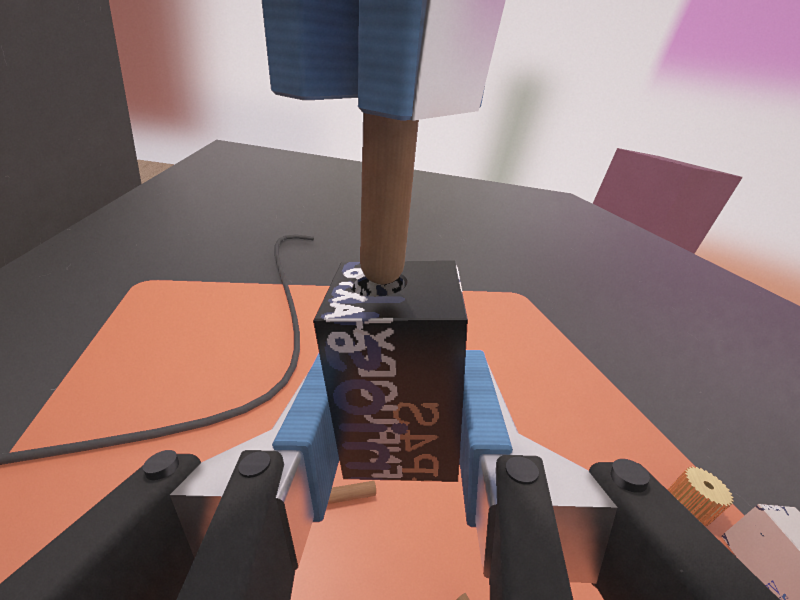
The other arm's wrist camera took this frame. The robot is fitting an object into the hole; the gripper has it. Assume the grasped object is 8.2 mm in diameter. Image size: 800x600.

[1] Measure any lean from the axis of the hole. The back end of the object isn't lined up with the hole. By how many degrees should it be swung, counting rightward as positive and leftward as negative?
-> -7°
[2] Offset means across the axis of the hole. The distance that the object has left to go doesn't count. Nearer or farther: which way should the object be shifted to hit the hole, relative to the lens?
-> Farther
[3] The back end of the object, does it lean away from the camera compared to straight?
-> No
